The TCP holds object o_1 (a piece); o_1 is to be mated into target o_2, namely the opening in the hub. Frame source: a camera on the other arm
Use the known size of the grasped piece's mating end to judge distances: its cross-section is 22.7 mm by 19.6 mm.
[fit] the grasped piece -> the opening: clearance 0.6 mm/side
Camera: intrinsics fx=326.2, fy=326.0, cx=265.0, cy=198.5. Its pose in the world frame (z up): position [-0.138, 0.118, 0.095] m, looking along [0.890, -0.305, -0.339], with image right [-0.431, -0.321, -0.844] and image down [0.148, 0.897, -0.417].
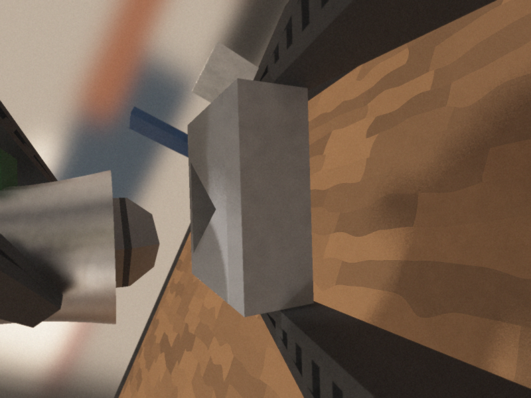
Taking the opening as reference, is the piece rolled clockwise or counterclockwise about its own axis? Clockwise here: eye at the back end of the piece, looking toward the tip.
counterclockwise
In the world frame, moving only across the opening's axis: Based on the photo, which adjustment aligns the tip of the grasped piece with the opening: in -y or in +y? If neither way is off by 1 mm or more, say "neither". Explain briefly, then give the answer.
Move down in the image ≈ -7.6 mm, along [0.07, 0.89, -0.45]
Move away from the camera ≈ -3.3 mm, along [1.00, -0.06, 0.03]
y: -7.6 × 0.89 + -3.3 × -0.06 = -6.6 mm
Answer: -y
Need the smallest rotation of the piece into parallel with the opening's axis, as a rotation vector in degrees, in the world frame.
[0, 0, 0]
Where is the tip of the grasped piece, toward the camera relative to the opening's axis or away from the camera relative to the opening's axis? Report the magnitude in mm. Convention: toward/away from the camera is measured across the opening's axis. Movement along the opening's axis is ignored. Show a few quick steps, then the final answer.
Tip at [155, 241], opening at [198, 208]
Gap along the axis ≈ 10.5 mm
Pushed straight in, it lands at [197, 237]
Its miss has a component of 3.2 px away from the camera
Scale that way ≈ 0.97 px/mm
Offset = 3.2 / 0.97 = 3.3 mm
Answer: away, 3.3 mm
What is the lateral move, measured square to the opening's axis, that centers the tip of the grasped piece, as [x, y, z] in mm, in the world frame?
[-3.8, -6.6, 3.3]
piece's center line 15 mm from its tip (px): [86, 247]
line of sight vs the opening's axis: 76°
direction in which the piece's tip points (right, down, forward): [0.90, -0.03, 0.44]
